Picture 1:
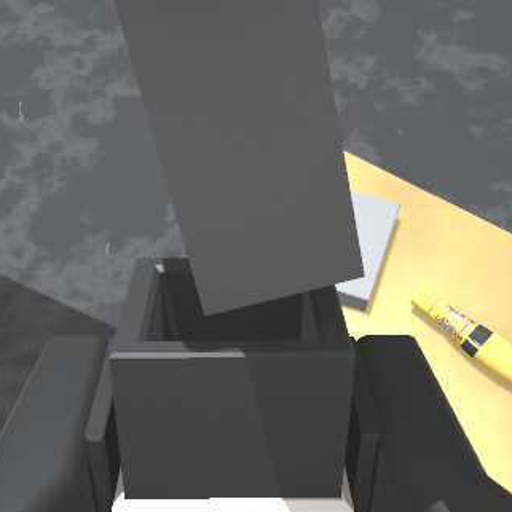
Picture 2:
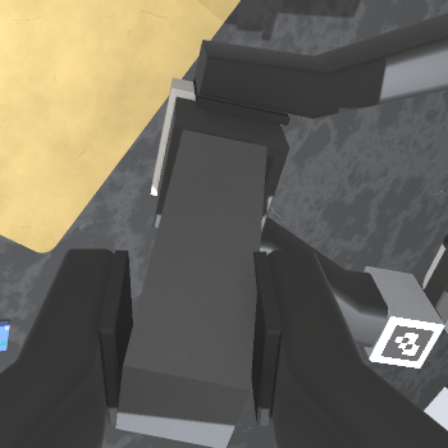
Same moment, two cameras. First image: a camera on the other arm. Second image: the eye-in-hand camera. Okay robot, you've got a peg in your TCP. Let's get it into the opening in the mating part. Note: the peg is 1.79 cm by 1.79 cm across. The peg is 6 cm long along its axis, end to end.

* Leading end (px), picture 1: (276, 269)
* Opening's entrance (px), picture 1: (232, 299)
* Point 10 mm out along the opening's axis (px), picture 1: (231, 219)
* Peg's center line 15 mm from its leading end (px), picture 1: (247, 144)
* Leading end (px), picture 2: (217, 172)
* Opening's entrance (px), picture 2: (218, 190)
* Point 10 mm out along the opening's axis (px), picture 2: (220, 209)
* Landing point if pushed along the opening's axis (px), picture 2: (216, 167)
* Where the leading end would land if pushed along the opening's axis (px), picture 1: (275, 292)
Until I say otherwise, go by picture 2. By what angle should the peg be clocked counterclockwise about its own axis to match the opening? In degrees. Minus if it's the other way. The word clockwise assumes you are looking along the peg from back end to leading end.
-3
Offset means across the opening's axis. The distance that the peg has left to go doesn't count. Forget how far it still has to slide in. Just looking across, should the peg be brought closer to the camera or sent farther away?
farther away
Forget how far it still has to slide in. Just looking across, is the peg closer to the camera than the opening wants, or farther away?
closer
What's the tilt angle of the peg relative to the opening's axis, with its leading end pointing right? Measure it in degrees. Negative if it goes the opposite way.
9
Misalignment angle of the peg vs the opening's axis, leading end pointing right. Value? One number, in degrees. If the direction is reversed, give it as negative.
9
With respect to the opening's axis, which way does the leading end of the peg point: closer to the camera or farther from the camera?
Closer
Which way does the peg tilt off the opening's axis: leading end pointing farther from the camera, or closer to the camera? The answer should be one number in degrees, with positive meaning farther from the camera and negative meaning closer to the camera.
-12
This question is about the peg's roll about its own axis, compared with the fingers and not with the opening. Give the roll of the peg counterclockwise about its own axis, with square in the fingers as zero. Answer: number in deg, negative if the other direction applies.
-8
